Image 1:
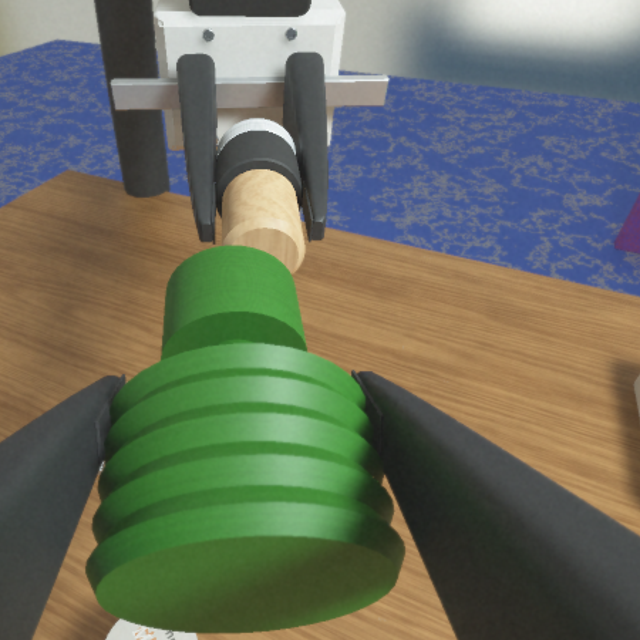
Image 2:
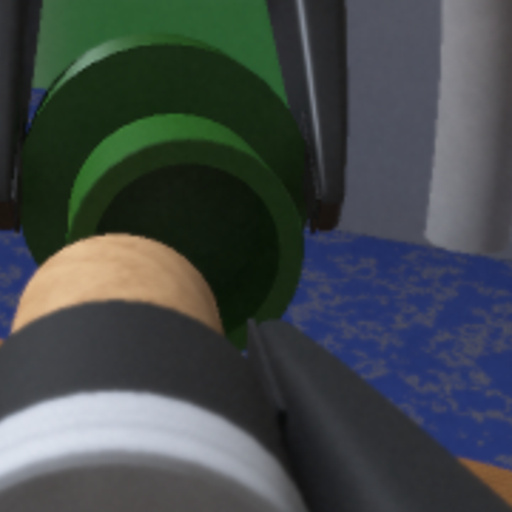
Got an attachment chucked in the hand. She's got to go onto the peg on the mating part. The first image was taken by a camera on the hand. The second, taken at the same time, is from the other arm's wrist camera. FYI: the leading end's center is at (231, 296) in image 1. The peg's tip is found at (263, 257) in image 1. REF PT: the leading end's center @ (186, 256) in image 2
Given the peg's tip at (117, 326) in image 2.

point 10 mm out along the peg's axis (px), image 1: (265, 280)
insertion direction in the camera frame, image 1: [-0.02, -0.71, 0.70]
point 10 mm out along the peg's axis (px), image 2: (118, 298)
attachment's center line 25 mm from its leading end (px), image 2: (171, 212)
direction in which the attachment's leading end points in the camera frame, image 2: [0.05, 0.28, -0.96]
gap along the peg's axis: 19.3 mm
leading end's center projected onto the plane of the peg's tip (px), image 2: (196, 305)
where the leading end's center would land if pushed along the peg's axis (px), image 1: (230, 249)

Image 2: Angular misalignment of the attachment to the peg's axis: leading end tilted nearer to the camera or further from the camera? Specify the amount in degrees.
nearer, 0.8°

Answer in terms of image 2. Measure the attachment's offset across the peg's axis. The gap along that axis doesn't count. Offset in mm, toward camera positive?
1.8 mm

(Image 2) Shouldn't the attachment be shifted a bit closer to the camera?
No

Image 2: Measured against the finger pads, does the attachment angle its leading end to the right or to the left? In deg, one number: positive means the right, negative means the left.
+2.0

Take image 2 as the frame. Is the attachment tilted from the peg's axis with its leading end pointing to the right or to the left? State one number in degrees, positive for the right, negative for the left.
+2.1

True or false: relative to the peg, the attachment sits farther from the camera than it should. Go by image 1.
False

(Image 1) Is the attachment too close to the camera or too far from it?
Too close

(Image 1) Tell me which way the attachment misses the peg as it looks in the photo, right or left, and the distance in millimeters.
Left, 9.0 millimeters
